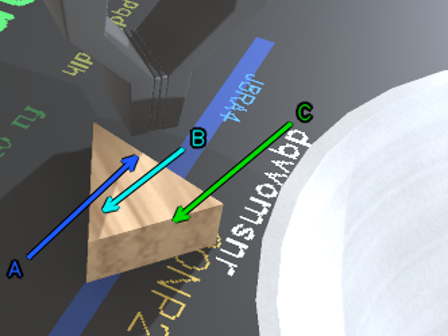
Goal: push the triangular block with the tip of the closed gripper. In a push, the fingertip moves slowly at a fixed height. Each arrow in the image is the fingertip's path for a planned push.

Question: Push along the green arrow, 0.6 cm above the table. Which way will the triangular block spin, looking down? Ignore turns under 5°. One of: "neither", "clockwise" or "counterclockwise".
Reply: clockwise

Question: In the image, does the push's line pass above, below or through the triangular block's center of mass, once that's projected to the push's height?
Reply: Below it

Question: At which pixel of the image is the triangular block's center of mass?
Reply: (132, 207)

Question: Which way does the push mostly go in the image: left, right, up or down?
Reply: left
